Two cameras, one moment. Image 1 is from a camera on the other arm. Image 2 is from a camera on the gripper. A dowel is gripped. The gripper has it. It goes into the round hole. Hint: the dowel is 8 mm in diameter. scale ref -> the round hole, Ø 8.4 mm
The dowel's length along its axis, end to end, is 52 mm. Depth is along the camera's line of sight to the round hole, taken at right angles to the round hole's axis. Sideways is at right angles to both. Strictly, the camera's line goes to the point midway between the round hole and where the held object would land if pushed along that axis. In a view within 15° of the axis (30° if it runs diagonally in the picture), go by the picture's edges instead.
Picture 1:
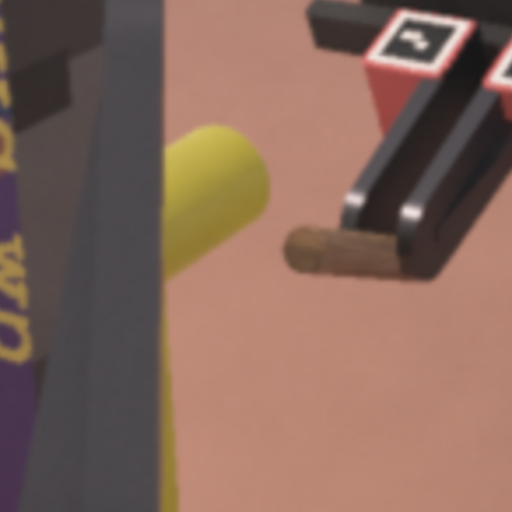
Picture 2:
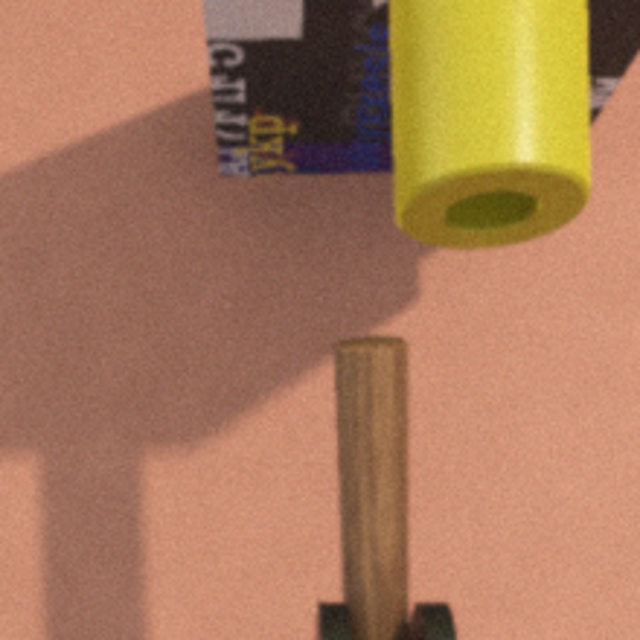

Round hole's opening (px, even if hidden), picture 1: (225, 175)
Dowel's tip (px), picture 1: (303, 249)
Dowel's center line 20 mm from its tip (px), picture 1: (353, 254)
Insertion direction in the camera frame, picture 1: [-0.55, 0.30, -0.78]
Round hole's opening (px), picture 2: (491, 213)
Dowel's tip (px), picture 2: (370, 341)
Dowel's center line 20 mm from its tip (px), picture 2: (374, 520)
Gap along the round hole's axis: 7.3 mm
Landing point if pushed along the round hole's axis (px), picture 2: (368, 272)
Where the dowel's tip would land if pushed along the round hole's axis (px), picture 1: (280, 266)

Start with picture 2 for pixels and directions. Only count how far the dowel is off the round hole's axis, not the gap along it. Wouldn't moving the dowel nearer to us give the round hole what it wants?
Yes

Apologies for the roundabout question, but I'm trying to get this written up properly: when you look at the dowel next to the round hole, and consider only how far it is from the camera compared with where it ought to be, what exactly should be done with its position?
Move it closer to the camera

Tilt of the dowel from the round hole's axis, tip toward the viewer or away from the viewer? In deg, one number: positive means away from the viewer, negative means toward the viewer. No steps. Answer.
-26

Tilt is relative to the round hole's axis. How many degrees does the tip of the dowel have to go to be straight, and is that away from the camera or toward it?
26°, away from the camera

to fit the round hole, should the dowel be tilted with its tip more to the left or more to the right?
left

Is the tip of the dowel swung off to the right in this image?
Yes.

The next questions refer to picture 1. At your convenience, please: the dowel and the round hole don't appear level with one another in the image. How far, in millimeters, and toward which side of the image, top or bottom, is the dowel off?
Toward the bottom, 17.0 mm

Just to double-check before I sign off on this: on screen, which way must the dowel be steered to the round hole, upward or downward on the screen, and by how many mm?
Upward, 17.0 mm
